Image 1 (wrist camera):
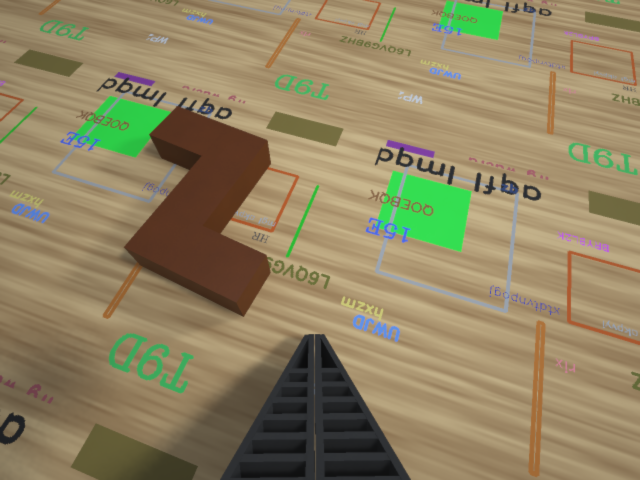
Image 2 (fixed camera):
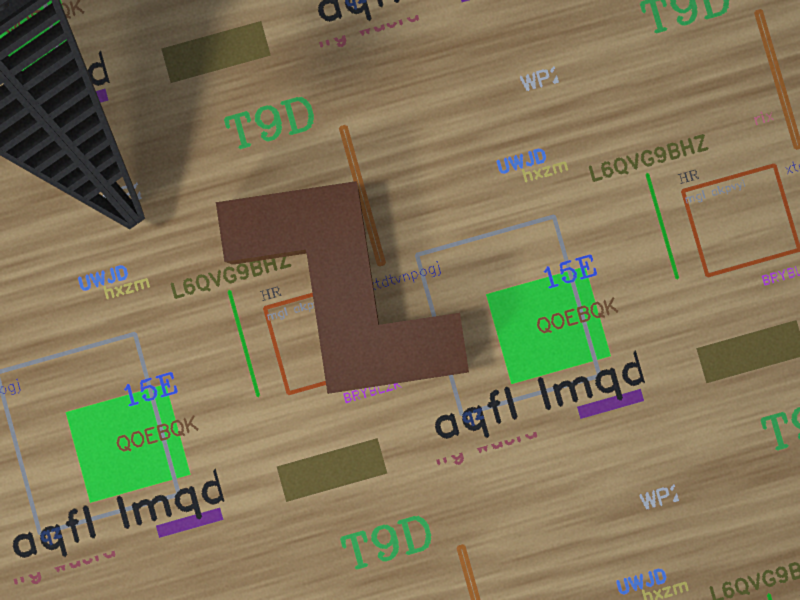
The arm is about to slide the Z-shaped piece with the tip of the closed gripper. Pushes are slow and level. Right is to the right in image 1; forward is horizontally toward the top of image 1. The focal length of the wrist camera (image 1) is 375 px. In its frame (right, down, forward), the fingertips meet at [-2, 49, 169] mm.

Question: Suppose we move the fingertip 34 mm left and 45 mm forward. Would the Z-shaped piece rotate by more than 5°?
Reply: No.
